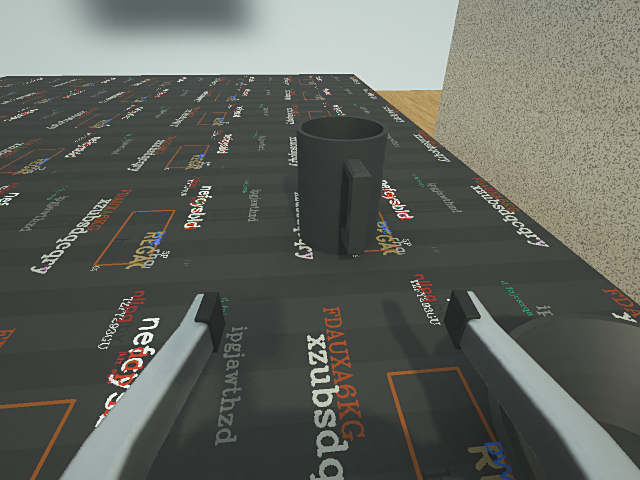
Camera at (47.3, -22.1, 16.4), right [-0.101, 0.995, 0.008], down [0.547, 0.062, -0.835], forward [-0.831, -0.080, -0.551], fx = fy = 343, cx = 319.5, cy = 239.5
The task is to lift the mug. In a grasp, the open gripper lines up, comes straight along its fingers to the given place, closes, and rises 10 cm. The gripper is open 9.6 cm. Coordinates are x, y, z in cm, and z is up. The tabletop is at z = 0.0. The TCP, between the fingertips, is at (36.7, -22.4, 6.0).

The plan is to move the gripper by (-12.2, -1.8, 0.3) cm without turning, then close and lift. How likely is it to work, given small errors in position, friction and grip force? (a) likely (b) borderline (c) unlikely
a

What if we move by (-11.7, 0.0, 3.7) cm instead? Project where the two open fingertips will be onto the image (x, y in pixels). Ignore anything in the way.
(274, 138) and (422, 138)

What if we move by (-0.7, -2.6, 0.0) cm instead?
(172, 292) and (385, 289)

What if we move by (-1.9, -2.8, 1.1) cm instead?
(173, 257) and (381, 256)

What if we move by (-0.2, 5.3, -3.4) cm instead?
(345, 365) and (545, 362)

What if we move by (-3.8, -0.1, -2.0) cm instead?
(250, 286) and (424, 284)

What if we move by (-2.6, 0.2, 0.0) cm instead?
(244, 269) and (439, 268)

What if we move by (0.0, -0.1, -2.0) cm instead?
(226, 340) and (435, 337)

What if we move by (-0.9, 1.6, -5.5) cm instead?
(272, 373) and (452, 370)
